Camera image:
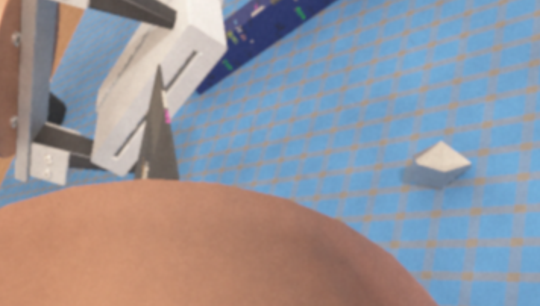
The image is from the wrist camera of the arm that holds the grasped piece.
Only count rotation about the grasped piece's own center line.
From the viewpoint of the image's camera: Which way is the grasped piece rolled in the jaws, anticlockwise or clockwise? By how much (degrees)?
Clockwise, 13°

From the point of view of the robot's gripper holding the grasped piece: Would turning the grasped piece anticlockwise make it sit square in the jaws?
Yes

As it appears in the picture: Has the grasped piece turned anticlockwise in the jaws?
No
